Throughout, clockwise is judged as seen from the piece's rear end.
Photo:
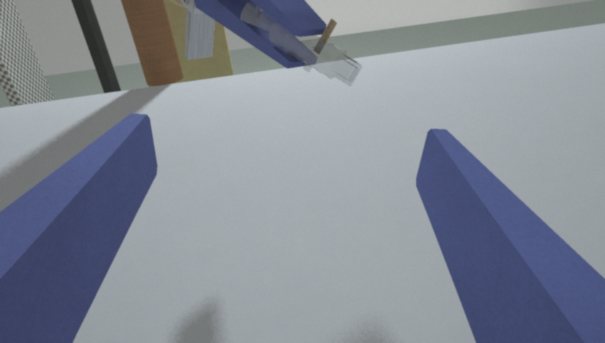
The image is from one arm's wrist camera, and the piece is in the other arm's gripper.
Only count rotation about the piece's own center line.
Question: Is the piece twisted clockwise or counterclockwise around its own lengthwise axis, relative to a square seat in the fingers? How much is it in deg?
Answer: 31.2° counterclockwise
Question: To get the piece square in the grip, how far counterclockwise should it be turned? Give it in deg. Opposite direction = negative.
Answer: -31.2
